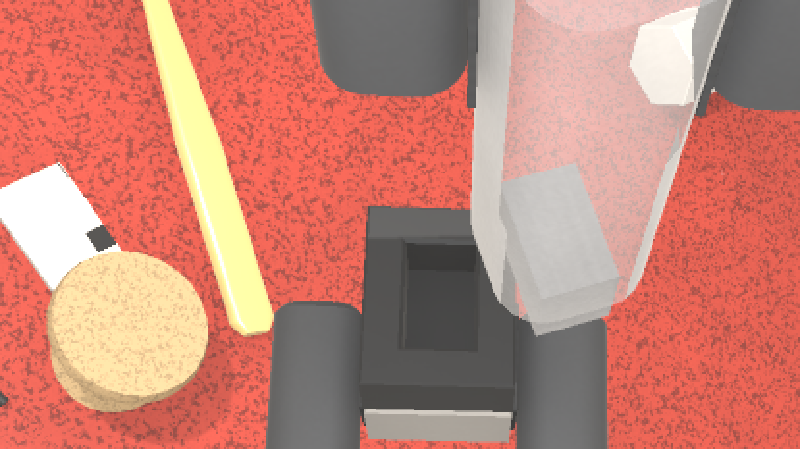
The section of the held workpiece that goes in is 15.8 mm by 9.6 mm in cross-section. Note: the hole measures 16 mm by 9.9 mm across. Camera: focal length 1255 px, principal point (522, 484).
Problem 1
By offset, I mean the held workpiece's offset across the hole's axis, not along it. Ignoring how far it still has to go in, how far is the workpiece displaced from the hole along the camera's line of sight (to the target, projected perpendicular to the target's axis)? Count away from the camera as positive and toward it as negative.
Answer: -3.9 mm
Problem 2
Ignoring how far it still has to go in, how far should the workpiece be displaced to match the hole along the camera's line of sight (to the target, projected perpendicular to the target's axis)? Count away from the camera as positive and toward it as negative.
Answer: +3.9 mm
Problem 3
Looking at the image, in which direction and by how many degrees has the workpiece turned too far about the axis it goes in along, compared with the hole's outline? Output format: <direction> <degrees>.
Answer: counterclockwise 18.9
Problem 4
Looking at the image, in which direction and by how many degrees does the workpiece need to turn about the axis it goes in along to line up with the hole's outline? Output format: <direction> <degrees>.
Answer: clockwise 18.9
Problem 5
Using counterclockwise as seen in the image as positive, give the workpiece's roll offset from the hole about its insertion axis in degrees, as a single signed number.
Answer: 18.9
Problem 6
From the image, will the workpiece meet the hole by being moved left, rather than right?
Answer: Yes
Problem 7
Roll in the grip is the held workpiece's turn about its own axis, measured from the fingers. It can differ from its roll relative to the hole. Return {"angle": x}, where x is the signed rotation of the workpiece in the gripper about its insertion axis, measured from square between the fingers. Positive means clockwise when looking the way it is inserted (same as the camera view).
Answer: {"angle": -18.9}
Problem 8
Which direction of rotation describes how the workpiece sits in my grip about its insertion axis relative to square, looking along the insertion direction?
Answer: Counterclockwise
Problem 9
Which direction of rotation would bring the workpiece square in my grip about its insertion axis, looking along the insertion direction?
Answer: Clockwise
